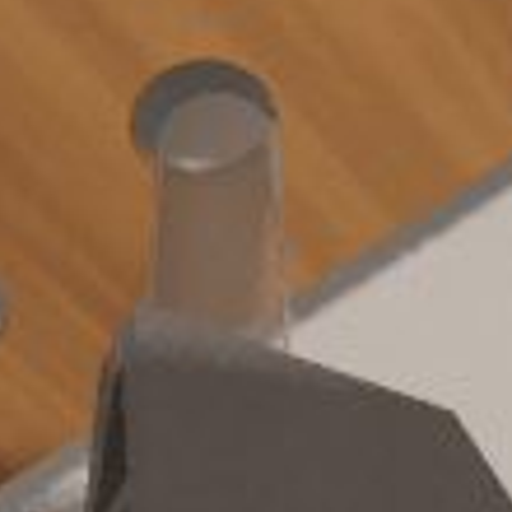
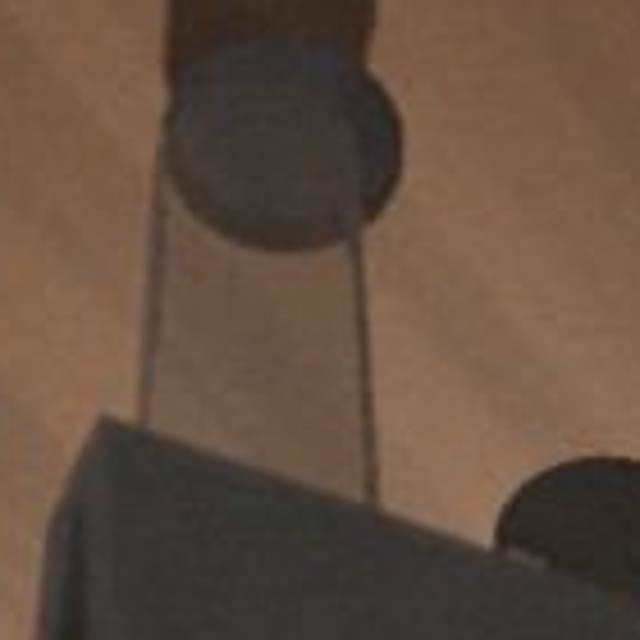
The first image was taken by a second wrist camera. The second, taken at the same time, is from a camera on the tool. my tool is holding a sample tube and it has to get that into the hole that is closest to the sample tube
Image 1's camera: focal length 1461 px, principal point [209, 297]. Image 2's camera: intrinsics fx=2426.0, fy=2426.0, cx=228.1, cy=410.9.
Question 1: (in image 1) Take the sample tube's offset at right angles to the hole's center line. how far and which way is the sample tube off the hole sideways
0.9 mm right

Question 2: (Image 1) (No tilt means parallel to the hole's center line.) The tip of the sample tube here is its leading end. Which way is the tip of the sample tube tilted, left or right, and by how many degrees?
Right, 5 degrees

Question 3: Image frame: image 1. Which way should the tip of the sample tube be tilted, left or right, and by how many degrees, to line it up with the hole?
Left, 5 degrees
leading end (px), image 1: [218, 142]
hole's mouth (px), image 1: [203, 125]
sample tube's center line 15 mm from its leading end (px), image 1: [217, 262]
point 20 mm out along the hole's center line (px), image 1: [230, 292]
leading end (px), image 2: [256, 157]
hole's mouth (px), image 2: [282, 147]
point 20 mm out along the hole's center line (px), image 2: [232, 409]
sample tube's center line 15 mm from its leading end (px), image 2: [255, 357]
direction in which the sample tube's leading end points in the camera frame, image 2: [0.01, -0.58, 0.81]
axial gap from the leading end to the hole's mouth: 1.7 mm
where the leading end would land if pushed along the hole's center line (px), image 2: [260, 138]
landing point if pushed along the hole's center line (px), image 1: [216, 129]
